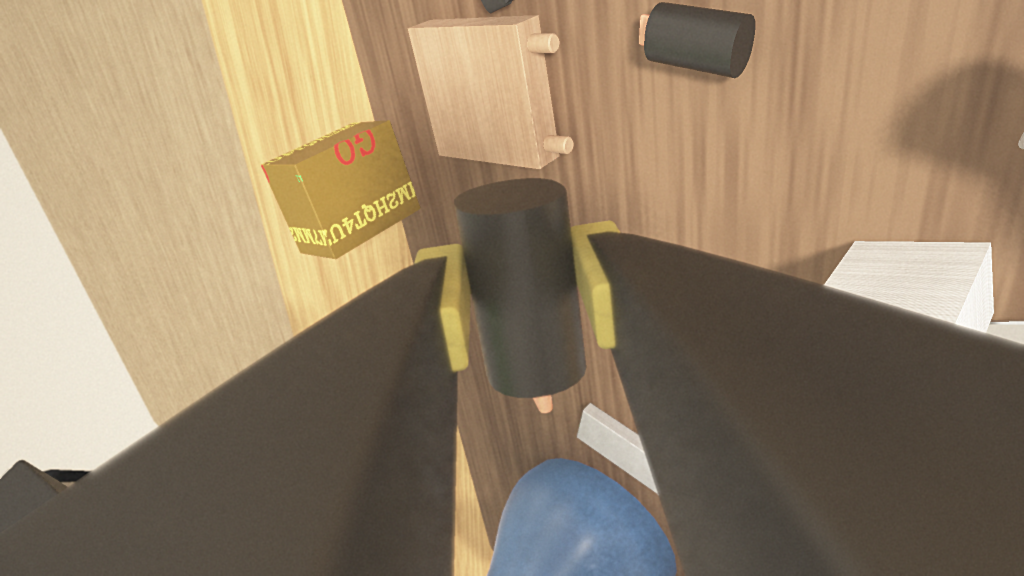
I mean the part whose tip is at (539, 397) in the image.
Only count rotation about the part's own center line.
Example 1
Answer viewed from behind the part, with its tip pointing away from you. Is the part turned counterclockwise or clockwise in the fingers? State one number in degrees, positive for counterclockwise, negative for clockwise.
11
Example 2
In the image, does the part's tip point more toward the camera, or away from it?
Away
